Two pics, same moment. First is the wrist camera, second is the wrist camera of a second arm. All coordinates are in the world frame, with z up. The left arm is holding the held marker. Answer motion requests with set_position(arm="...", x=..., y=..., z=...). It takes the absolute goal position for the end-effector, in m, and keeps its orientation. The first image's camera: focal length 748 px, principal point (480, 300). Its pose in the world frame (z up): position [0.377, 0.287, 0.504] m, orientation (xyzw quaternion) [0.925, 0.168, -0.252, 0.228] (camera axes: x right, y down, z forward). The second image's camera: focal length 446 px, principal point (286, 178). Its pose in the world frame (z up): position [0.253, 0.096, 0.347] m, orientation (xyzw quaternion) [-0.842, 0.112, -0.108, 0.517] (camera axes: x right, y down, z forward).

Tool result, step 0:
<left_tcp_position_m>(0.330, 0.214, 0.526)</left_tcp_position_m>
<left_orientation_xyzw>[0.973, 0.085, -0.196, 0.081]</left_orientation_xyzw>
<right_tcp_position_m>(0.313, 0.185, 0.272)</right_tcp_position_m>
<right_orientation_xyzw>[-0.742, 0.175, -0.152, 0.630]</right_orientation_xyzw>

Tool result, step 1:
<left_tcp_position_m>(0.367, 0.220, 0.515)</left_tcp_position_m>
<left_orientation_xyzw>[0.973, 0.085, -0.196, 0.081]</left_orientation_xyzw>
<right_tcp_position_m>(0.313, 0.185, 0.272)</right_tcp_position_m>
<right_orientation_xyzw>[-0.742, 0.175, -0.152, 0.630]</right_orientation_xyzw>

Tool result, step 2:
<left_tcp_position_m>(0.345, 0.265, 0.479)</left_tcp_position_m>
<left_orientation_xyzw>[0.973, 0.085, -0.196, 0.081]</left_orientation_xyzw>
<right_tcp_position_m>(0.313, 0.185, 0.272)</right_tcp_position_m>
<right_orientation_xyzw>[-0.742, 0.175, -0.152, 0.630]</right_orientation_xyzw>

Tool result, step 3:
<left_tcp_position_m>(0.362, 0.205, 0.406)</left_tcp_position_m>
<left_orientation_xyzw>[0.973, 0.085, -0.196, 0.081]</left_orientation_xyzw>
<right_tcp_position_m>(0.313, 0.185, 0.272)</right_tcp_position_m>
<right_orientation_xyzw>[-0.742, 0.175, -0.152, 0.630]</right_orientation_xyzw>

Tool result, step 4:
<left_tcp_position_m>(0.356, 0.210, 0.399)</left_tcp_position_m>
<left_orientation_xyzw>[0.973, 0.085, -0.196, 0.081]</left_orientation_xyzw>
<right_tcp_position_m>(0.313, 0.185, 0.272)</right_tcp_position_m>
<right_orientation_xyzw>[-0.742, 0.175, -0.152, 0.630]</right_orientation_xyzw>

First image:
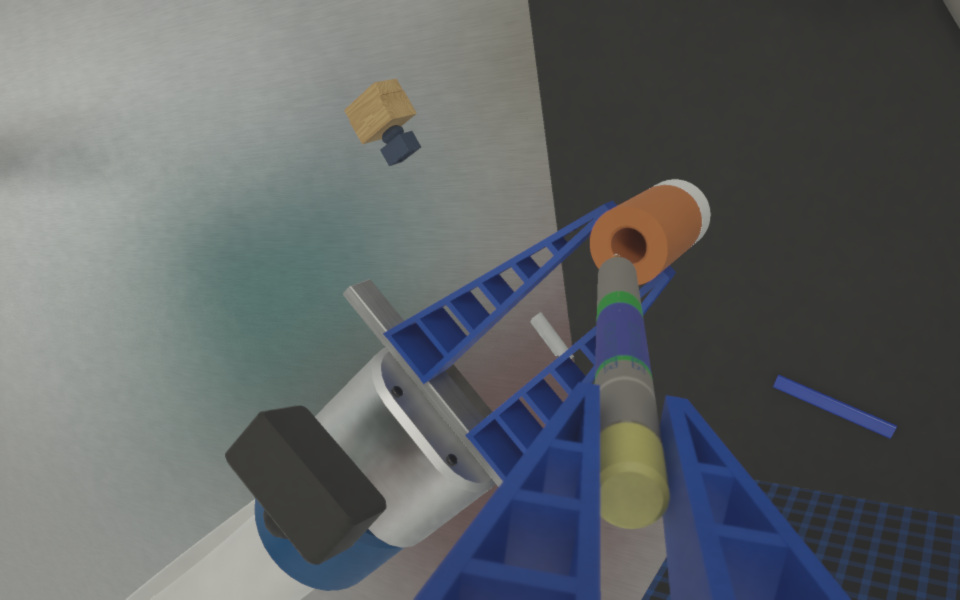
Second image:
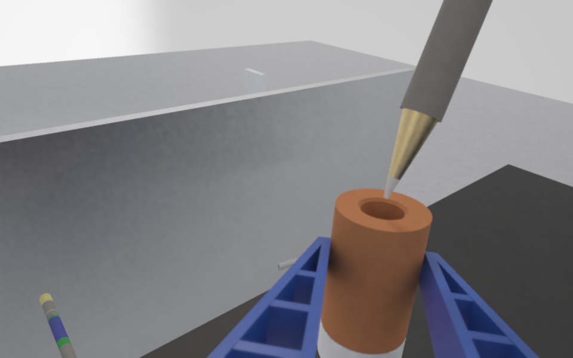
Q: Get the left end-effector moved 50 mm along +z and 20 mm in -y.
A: set_position(arm="left", x=0.356, y=0.190, z=0.449)

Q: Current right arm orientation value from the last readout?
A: [-0.742, 0.175, -0.152, 0.630]
